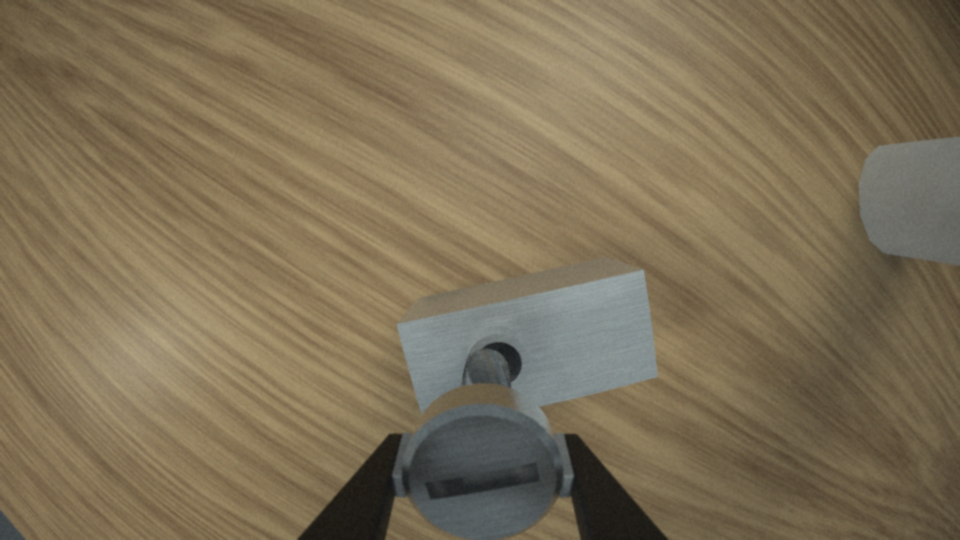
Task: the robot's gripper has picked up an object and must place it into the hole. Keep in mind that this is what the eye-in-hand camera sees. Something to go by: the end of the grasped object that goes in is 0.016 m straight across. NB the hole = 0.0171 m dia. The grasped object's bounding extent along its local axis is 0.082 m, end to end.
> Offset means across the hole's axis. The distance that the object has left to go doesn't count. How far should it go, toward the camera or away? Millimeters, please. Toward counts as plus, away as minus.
+1 mm
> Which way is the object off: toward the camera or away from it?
Away from the camera, 1 mm.
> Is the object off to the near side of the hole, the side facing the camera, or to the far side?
far
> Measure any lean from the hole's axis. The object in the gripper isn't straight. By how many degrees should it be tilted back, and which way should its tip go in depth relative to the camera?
4°, tip toward the camera
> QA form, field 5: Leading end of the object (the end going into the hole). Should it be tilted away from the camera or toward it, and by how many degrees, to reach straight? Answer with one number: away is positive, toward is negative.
-4°
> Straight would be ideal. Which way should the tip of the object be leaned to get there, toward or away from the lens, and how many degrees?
Toward the lens, 4°
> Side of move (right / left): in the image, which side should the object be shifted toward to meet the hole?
Right
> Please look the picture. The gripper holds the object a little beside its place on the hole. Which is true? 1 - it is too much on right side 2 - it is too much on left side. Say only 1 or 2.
2
